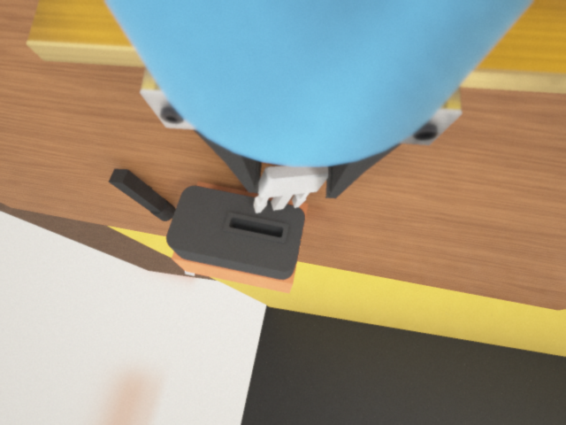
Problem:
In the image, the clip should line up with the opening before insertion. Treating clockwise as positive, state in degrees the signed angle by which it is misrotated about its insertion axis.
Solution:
-28.1°
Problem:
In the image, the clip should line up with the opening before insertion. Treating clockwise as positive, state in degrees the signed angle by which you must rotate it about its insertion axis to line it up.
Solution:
+28.1°
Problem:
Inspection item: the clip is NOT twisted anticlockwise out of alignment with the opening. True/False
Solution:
False
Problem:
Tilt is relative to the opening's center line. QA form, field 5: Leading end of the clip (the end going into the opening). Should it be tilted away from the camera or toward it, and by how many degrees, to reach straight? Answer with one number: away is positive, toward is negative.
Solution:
4.1°
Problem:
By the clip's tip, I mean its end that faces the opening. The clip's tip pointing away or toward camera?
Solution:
toward
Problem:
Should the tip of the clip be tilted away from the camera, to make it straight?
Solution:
Yes
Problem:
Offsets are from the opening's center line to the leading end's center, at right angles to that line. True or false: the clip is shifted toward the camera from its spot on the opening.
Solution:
False
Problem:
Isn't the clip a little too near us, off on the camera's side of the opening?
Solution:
No
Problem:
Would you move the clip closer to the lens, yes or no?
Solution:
Yes
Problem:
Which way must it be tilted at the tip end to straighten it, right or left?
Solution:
right
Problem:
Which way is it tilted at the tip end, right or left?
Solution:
left
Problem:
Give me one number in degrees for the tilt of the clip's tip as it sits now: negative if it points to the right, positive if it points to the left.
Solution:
+15.9°
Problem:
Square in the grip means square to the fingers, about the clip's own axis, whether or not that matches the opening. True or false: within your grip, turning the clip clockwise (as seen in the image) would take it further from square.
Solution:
False
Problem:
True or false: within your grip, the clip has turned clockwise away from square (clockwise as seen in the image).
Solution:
False
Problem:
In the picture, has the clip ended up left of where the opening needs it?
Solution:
No
